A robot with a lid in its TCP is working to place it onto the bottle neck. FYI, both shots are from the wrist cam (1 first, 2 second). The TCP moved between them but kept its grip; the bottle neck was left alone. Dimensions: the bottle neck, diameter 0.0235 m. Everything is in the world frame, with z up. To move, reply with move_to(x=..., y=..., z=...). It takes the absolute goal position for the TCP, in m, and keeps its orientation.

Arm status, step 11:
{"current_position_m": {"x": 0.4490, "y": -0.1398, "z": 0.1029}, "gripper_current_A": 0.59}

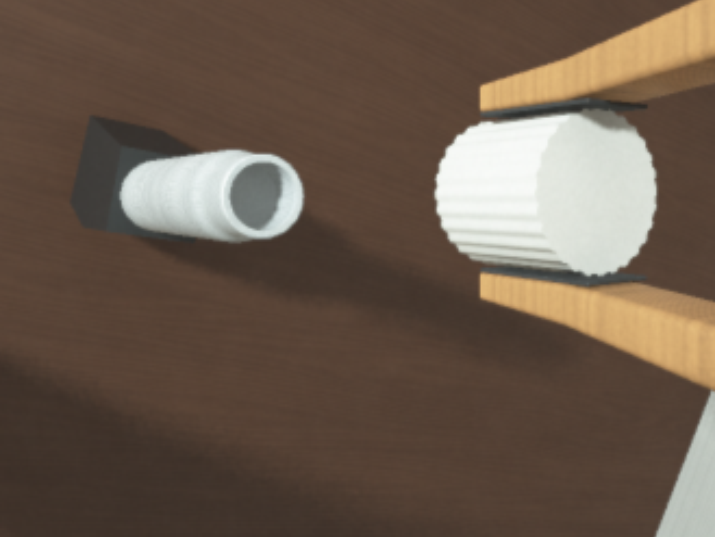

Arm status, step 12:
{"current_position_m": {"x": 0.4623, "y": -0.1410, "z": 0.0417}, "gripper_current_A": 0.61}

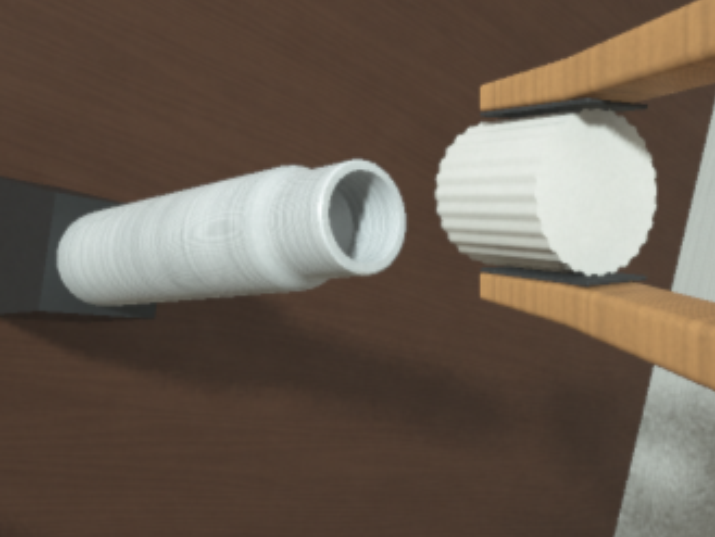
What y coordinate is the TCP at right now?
-0.1410 m
